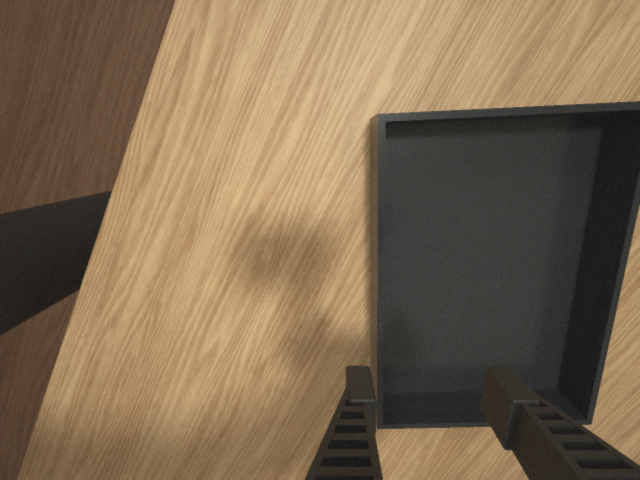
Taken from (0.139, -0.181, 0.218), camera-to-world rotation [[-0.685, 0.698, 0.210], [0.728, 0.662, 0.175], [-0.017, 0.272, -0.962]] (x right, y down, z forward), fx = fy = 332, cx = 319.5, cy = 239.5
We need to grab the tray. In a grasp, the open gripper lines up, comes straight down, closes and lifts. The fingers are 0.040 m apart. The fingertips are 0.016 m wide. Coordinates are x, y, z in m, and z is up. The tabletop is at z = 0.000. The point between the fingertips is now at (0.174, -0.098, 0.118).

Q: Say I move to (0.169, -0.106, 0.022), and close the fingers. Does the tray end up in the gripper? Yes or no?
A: Yes

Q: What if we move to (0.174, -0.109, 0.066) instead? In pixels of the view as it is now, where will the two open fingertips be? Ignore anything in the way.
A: (341, 303) and (421, 302)

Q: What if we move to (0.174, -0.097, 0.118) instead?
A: (373, 389) and (487, 389)

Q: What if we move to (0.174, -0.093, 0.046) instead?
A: (359, 304) and (430, 304)

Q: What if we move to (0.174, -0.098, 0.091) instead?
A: (361, 344) and (454, 344)

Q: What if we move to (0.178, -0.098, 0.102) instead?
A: (358, 365) and (457, 365)

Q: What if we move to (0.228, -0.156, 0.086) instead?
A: (185, 334) and (273, 334)

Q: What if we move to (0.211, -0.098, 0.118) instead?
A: (299, 446) and (405, 447)

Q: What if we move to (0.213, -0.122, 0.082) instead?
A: (264, 354) and (349, 354)
